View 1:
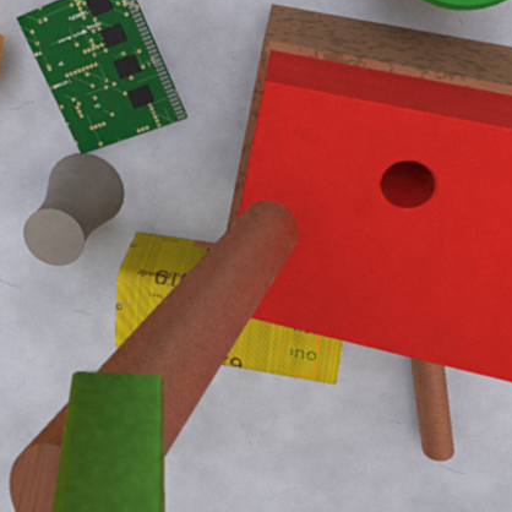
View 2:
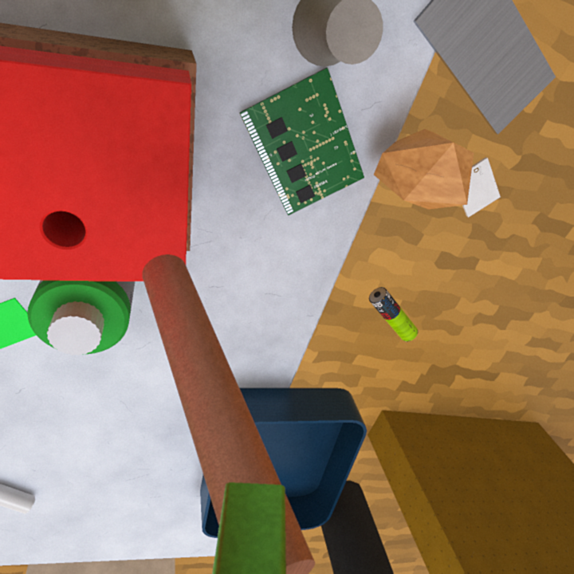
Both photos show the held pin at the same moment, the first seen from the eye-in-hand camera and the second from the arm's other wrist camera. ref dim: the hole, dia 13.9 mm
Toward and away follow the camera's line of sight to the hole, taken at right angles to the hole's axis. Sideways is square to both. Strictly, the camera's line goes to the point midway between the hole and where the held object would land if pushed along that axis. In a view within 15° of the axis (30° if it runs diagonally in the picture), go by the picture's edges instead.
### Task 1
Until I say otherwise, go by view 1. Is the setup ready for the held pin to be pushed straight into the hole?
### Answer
Not yet. Swing the held pin's rear end 11° right and 11° farther from the camera, pivoting on its tip. Move the held pin 33.9 mm right and 8.2 mm farther from the camera. Then guide it straight in.
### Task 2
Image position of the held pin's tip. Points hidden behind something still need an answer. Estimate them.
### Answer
(269, 228)
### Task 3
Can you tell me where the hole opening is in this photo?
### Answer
(407, 186)
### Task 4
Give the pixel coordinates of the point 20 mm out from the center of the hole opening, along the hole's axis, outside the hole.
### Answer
(420, 223)
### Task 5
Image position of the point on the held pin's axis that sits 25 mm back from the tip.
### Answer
(236, 271)
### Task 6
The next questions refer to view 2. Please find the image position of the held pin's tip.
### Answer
(164, 272)
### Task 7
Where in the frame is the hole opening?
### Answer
(63, 230)
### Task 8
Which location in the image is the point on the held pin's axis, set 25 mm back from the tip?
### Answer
(185, 327)
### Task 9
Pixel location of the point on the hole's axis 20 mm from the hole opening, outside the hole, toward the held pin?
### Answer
(50, 257)
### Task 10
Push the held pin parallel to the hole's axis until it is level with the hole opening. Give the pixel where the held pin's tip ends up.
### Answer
(166, 227)
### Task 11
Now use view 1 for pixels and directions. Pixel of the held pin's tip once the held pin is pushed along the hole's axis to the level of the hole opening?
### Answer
(275, 167)
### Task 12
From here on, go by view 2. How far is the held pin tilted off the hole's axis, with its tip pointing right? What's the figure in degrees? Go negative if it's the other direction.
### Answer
-15
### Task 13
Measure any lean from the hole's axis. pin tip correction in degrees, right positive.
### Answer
15
